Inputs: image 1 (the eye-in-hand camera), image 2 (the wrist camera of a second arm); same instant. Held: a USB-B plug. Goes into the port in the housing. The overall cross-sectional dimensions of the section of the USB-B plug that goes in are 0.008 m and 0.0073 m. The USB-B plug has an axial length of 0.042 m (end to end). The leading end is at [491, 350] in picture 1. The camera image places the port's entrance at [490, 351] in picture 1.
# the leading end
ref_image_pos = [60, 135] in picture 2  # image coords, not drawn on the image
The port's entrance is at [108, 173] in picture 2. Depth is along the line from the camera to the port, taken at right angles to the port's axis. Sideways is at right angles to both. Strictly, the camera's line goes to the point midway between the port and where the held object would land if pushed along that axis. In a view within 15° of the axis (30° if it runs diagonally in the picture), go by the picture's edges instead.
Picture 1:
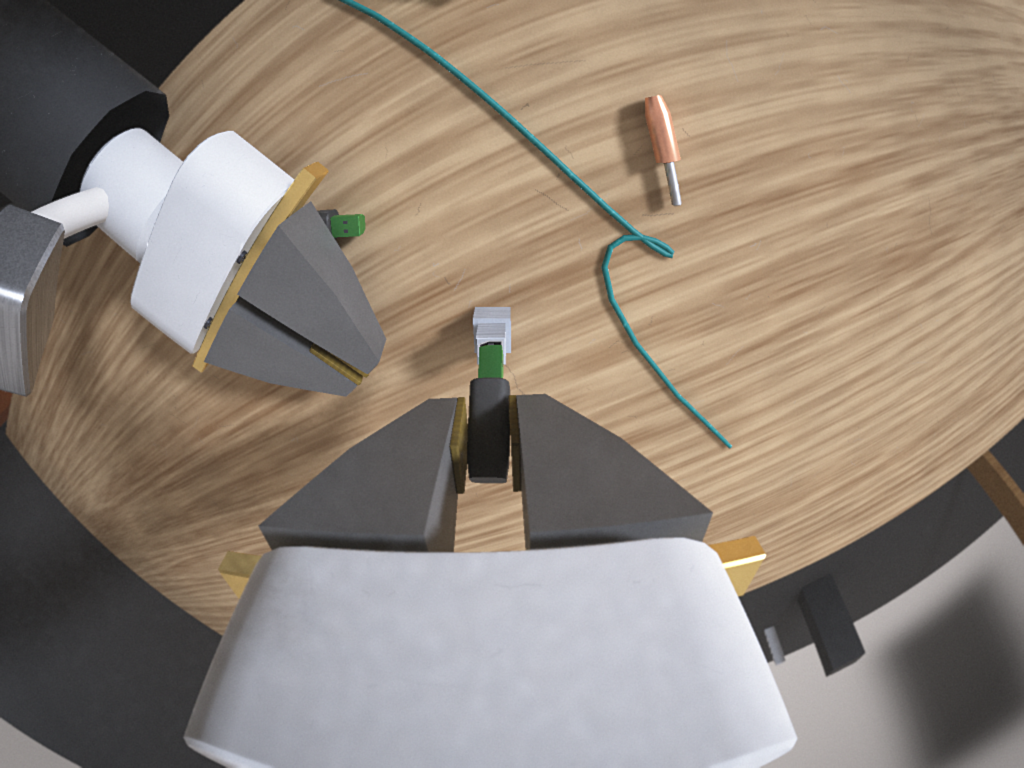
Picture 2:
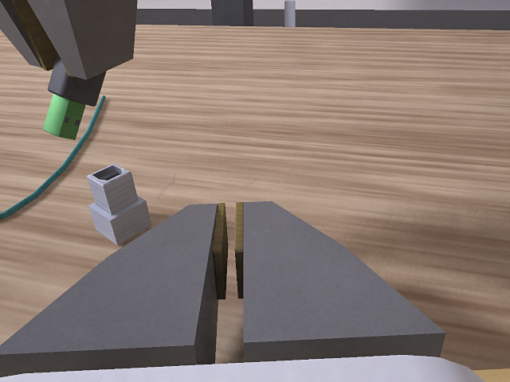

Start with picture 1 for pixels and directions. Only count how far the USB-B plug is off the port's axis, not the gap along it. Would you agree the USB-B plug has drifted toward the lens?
Yes
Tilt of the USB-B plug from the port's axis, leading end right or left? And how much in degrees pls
3 degrees left
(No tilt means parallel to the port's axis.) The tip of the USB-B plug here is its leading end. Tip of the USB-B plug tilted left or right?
Left
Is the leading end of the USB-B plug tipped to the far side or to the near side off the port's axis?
Near side
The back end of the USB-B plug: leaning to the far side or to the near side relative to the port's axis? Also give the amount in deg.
34 degrees to the far side
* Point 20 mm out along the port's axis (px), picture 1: [488, 381]
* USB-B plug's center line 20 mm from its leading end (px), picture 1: [489, 409]
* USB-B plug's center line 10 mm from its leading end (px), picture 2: [69, 105]
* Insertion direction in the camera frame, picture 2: [0.04, 0.83, 0.55]
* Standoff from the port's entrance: 19.0 mm
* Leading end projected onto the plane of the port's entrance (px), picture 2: [78, 185]
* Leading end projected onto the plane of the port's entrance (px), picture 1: [493, 324]
